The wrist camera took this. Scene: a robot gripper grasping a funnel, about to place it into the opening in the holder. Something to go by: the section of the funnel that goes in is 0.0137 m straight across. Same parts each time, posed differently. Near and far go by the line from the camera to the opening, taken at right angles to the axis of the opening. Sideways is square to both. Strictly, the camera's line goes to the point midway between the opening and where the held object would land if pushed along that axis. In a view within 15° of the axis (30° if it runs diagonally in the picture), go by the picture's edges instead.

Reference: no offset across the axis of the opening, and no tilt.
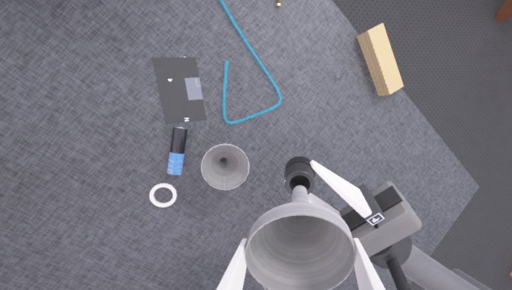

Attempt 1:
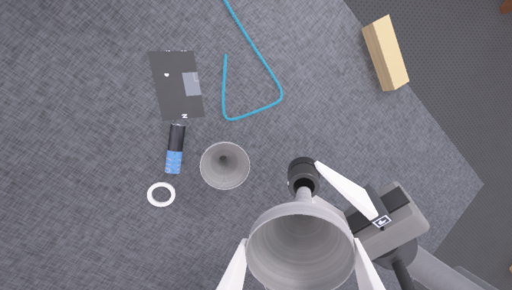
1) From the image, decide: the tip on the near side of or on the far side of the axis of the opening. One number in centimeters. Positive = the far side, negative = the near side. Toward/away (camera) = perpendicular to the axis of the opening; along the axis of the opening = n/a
0.49

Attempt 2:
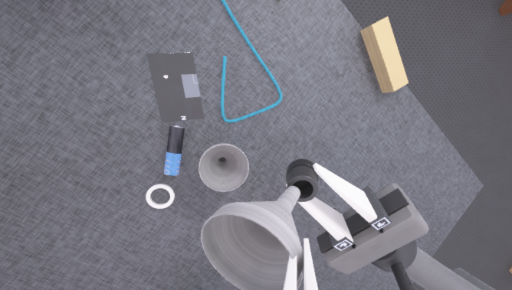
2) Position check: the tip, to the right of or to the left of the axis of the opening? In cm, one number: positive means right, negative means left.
-0.66
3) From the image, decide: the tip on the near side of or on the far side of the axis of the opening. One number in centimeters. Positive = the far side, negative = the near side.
0.05

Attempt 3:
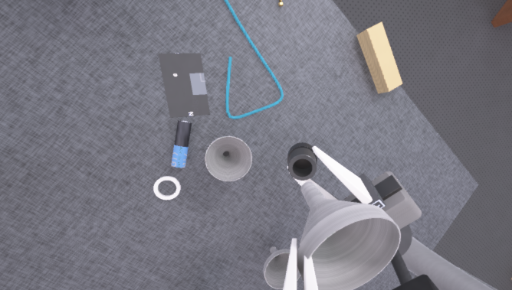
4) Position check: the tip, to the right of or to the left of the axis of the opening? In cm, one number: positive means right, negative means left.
0.33
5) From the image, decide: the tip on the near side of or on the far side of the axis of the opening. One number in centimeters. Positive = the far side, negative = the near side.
0.41

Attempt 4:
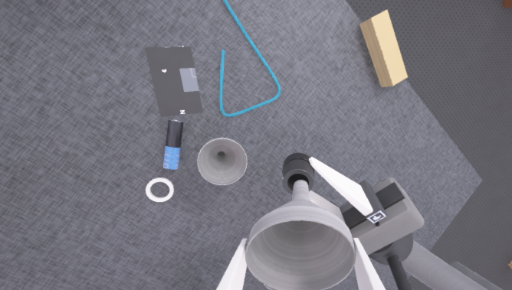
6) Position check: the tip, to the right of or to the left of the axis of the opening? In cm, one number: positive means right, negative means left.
0.21
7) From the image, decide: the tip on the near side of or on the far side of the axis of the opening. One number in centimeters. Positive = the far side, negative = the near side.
0.03

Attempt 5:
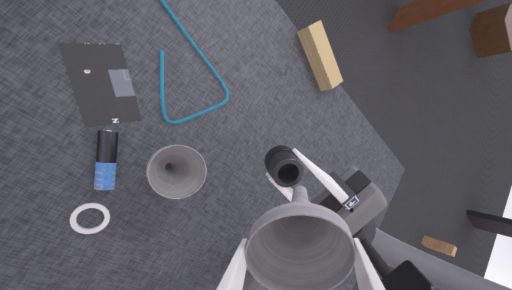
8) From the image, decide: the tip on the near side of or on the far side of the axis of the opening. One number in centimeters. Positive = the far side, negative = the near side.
1.64

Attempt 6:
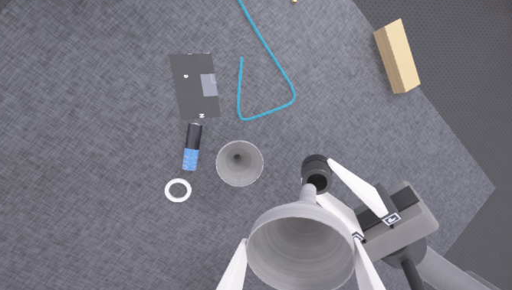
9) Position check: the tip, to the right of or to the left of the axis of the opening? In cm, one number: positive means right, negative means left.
-0.64
